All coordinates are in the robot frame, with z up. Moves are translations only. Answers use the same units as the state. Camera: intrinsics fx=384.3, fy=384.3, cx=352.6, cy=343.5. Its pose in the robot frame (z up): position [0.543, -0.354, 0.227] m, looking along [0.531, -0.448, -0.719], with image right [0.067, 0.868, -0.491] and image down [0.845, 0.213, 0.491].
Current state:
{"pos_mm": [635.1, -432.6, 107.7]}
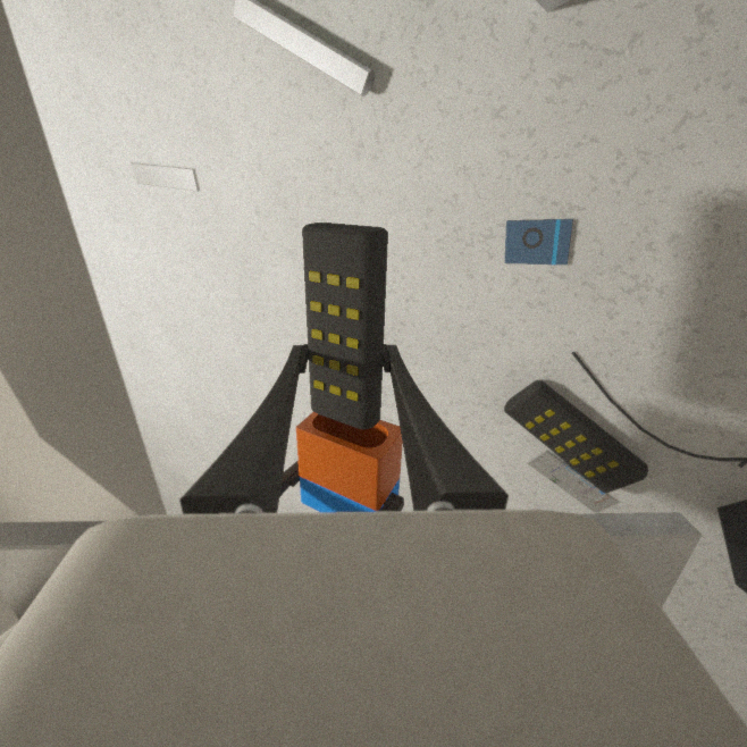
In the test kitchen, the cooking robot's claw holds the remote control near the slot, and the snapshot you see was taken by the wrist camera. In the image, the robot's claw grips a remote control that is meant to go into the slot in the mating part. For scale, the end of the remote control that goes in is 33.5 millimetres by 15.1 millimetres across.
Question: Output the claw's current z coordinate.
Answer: 107.7 mm
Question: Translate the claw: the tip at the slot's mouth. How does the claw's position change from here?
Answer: [5.6, 2.8, 1.6]
